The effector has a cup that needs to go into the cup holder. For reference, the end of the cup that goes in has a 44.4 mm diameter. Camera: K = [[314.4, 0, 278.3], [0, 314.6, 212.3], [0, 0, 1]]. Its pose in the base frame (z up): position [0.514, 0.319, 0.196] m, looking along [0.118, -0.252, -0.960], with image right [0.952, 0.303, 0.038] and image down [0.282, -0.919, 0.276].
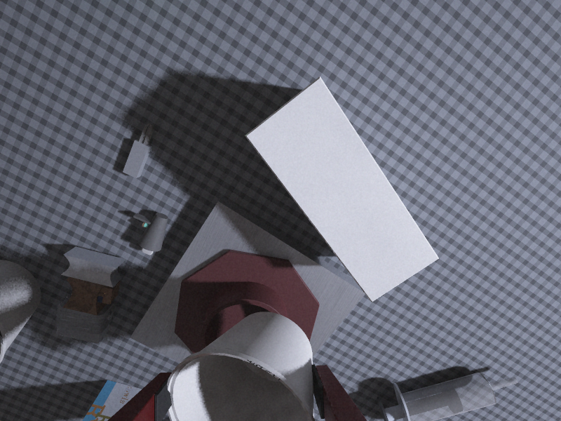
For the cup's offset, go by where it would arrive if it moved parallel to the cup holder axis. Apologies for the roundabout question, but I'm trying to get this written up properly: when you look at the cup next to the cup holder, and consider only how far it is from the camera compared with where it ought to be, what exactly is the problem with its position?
It's too close to the camera
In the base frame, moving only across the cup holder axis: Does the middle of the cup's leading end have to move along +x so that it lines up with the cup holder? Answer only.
No
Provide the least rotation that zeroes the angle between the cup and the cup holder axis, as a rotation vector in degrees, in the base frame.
[-6, 18, 0]
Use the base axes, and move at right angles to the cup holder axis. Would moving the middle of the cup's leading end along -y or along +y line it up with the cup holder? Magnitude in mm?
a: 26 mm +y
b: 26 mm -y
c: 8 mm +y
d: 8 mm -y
d
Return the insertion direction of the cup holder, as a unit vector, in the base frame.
[0.00, 0.00, -1.00]
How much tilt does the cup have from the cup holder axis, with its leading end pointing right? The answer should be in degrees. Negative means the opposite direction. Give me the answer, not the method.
+19
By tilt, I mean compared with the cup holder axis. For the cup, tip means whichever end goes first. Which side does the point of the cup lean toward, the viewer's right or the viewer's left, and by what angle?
The viewer's right, 19°
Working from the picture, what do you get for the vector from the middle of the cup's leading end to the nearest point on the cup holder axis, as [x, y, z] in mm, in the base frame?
[-13.8, -8.3, 0.0]
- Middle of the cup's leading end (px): (272, 347)
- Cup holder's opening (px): (245, 339)
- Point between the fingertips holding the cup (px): (244, 380)
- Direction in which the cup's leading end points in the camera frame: [0.29, -0.26, 0.92]
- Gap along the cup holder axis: 13 mm
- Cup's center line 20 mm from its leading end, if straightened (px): (272, 376)
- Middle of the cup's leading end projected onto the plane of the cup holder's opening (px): (271, 333)
